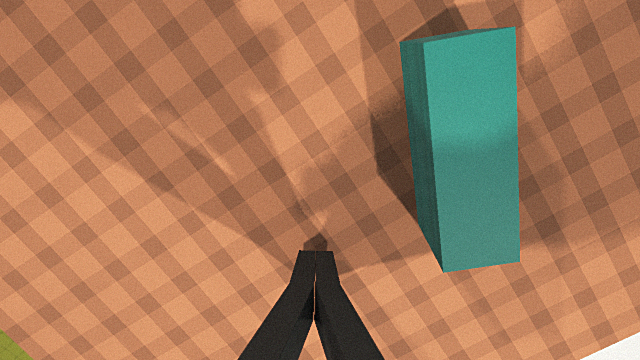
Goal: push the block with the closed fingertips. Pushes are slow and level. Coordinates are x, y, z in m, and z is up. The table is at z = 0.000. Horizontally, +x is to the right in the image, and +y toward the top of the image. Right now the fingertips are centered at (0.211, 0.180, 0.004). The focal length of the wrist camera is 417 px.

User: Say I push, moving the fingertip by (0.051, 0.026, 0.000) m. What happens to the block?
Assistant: It slides, and turns counterclockwise by about 35° (seen from above).

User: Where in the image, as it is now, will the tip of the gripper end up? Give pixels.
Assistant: (456, 203)
